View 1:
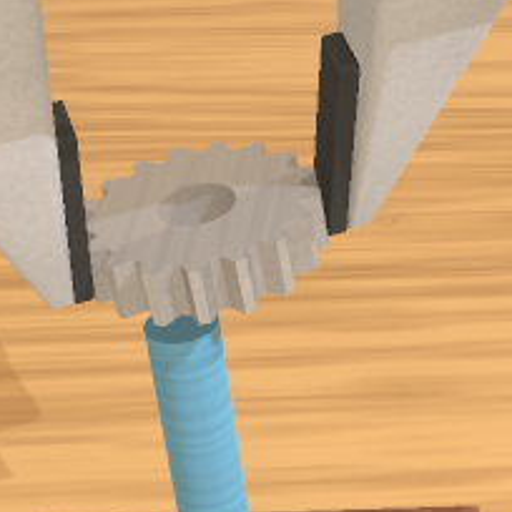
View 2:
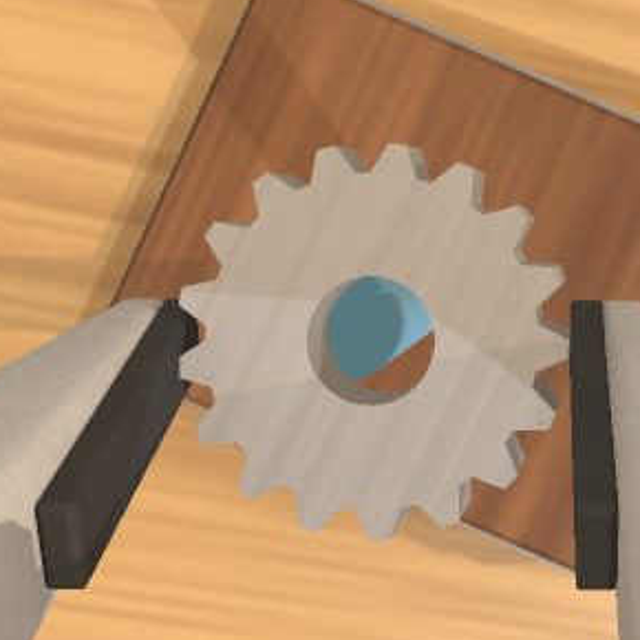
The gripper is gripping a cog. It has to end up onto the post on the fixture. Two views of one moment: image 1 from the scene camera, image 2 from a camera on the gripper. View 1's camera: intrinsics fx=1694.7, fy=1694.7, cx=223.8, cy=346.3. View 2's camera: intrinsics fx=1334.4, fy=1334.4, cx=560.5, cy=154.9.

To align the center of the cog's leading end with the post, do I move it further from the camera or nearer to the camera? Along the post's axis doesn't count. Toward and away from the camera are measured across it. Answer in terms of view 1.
Nearer
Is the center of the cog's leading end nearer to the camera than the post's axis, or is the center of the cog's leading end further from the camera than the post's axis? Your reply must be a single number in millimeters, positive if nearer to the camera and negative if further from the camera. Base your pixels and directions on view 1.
-1
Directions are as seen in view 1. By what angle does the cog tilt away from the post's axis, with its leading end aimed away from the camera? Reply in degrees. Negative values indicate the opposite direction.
2
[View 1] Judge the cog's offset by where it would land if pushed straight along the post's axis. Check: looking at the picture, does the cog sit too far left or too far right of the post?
Too far right
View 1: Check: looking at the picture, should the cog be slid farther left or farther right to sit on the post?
Farther left
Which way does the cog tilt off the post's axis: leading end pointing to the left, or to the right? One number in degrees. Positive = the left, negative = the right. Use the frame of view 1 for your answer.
-3
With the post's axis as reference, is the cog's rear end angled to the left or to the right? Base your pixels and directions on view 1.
Left
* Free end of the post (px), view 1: (181, 322)
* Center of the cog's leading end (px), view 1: (207, 254)
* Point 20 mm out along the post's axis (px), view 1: (156, 176)
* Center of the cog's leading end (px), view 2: (387, 331)
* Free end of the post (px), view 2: (346, 325)
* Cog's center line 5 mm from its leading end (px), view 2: (375, 337)
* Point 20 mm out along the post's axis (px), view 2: (302, 342)
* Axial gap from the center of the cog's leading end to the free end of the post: 8 mm
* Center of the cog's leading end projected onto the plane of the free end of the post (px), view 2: (399, 325)
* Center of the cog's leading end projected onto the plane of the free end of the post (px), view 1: (216, 312)
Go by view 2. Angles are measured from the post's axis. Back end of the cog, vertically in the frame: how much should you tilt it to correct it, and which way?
2°, up
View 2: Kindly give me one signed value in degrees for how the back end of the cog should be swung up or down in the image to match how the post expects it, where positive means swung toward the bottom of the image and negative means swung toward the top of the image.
-2°
